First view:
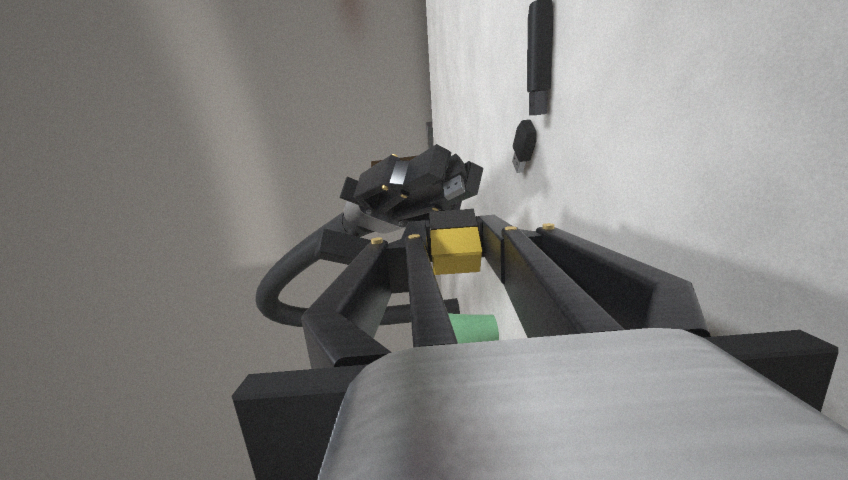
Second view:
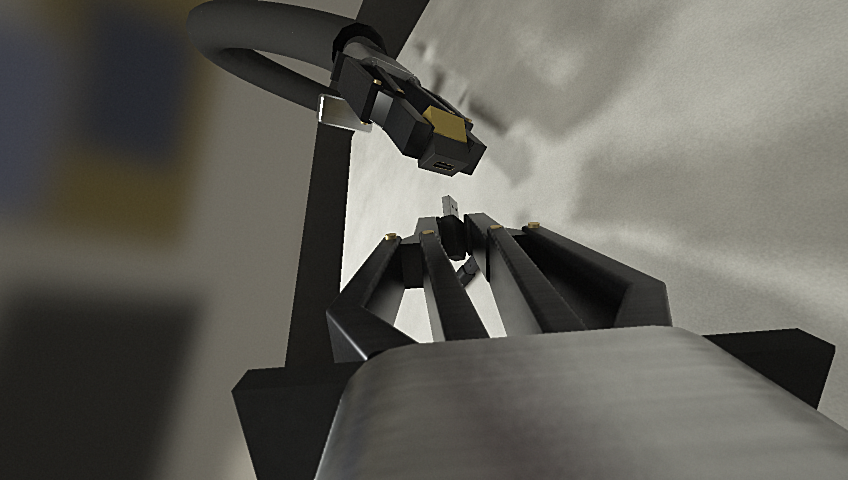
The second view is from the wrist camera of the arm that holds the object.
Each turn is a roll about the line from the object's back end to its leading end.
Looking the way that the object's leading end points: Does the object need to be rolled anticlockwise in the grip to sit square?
no

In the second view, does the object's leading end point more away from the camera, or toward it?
away

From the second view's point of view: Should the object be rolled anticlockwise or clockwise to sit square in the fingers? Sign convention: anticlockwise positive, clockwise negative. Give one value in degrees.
-26

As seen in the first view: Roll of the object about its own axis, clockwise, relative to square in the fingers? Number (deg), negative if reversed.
26
